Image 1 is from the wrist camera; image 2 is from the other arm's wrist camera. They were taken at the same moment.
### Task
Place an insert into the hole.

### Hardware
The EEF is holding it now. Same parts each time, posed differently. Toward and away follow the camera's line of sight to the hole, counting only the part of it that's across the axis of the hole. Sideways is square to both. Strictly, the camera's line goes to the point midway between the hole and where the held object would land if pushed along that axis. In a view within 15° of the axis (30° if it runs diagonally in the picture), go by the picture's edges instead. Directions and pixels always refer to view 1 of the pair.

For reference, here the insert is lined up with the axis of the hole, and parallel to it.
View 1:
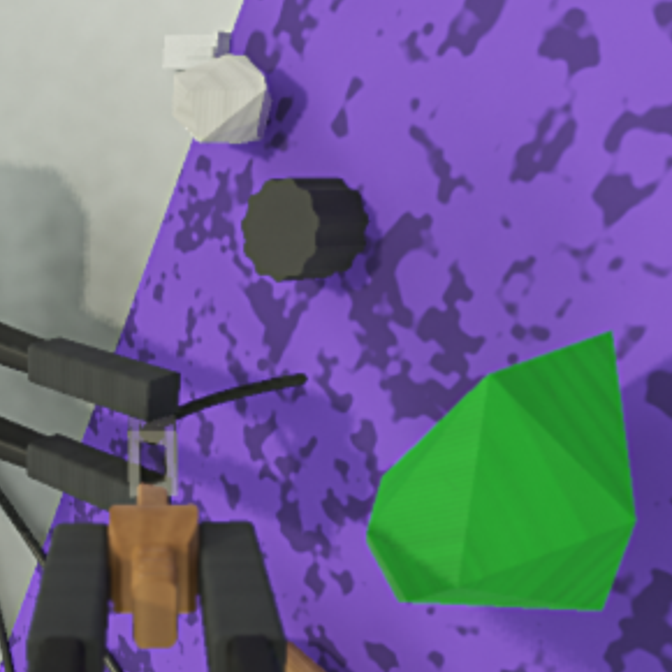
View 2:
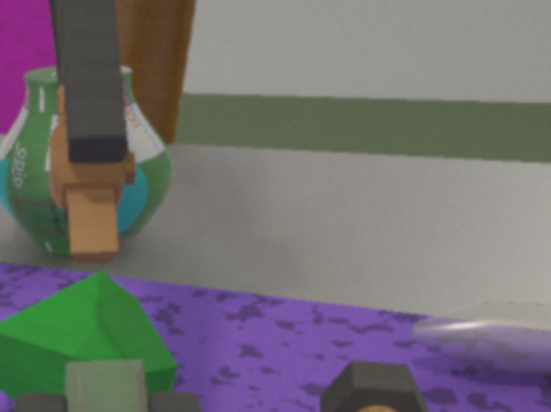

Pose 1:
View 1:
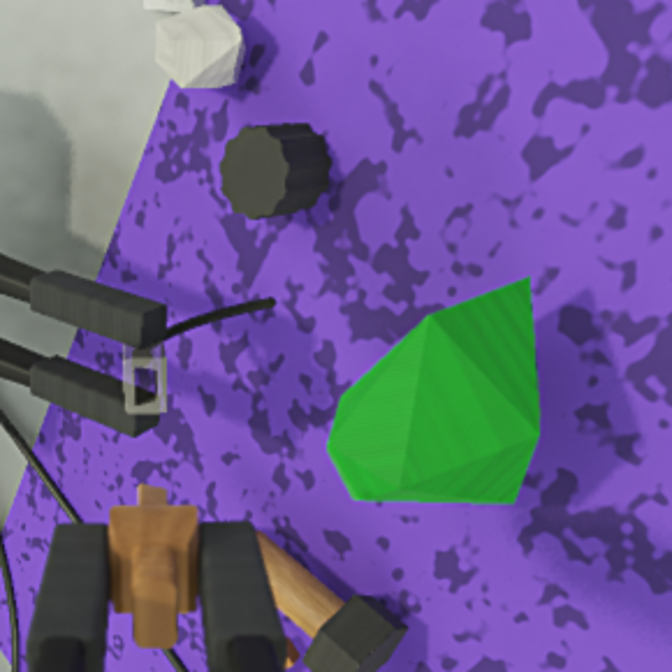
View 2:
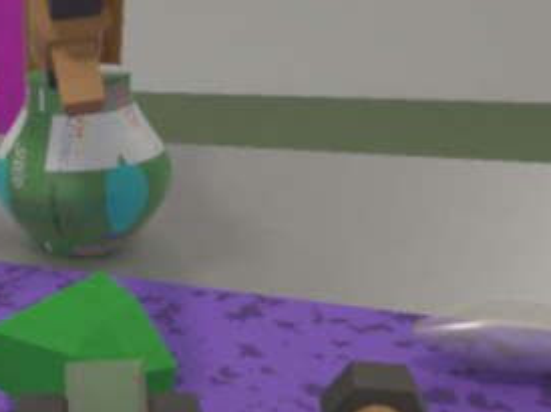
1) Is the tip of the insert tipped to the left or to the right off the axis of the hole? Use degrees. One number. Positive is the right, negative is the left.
2
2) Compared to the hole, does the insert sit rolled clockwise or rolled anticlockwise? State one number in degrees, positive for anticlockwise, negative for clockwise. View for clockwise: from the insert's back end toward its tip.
0
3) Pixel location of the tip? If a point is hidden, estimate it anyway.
(153, 507)

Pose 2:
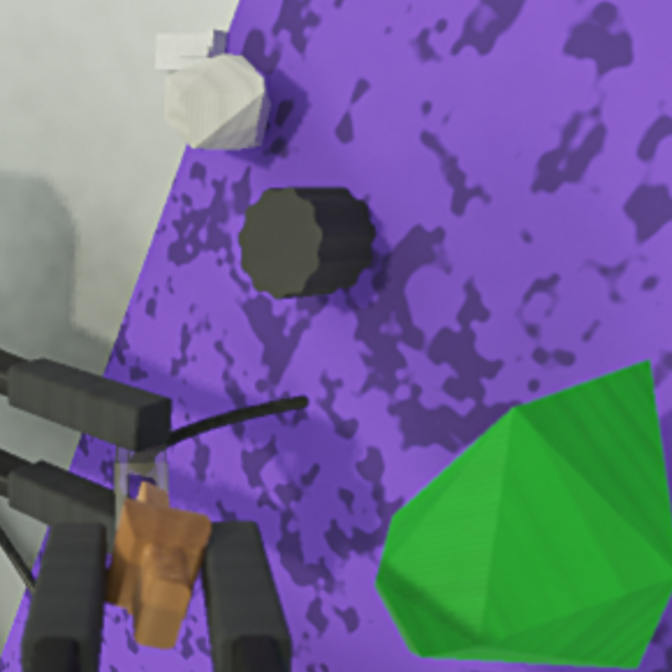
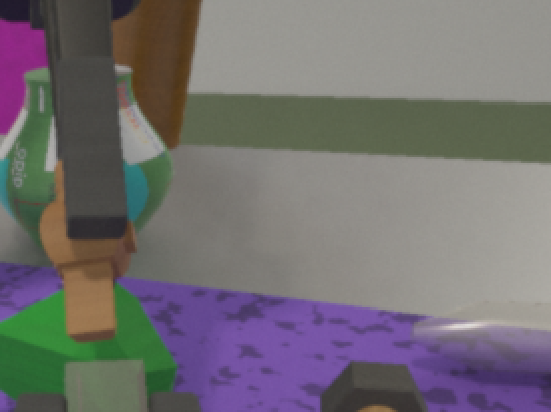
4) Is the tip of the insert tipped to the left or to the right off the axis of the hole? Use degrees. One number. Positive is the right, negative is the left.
-2
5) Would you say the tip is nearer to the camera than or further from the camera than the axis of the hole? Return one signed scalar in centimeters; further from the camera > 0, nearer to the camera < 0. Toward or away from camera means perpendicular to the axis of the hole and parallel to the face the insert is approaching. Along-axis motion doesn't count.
-0.14
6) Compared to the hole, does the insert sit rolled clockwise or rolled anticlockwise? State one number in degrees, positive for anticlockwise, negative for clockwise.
-14
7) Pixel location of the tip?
(150, 507)

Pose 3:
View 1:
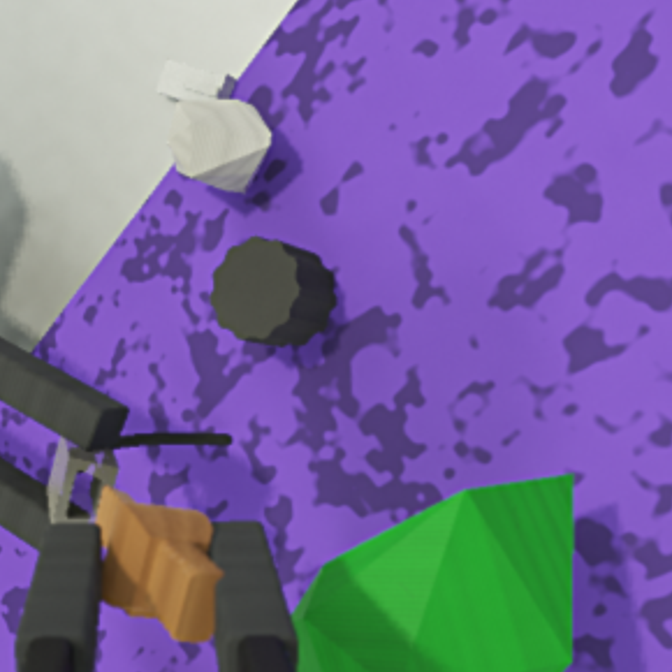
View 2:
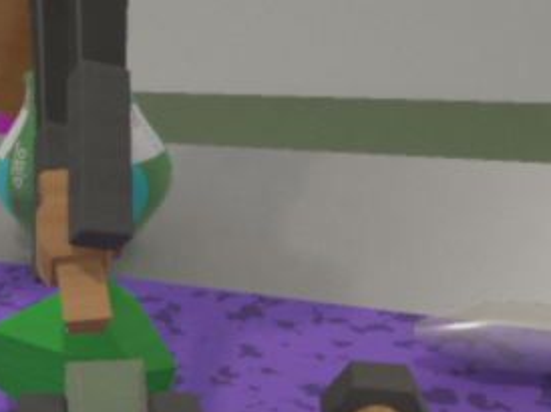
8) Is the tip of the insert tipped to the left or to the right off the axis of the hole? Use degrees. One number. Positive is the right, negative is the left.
-12
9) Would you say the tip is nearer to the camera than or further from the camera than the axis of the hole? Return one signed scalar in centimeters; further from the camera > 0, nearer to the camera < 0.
-0.01
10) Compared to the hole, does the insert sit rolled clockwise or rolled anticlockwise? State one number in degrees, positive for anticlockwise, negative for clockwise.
1
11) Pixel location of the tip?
(111, 511)

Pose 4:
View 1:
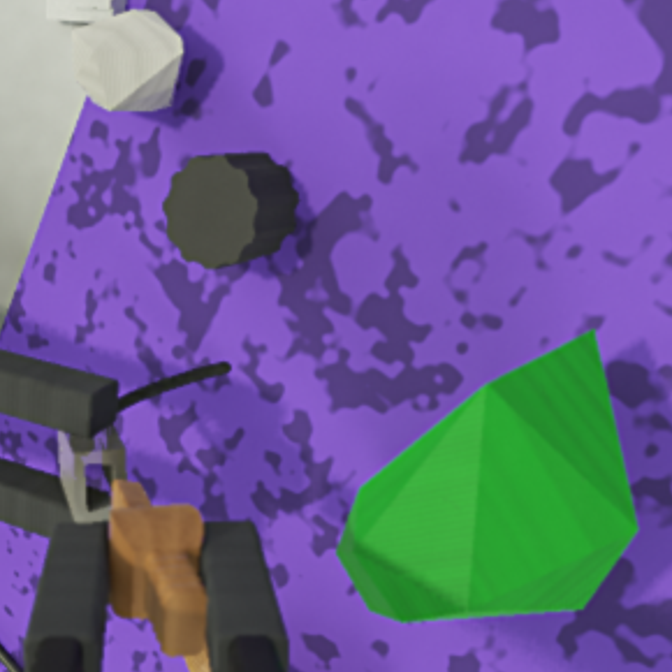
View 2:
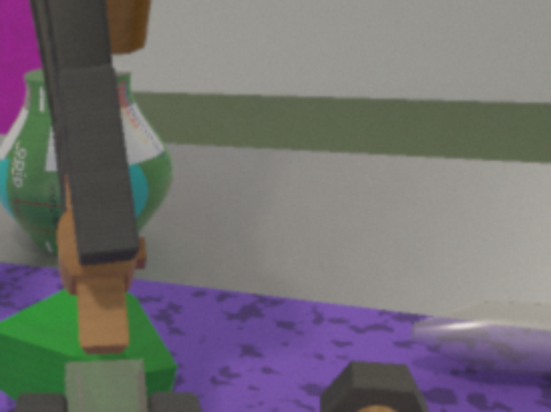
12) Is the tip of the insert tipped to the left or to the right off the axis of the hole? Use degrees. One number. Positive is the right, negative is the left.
0
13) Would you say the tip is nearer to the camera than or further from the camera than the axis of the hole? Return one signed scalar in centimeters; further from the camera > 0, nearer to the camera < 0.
0.26
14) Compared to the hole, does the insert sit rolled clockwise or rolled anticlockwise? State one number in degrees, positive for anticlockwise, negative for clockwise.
-3
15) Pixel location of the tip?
(126, 501)
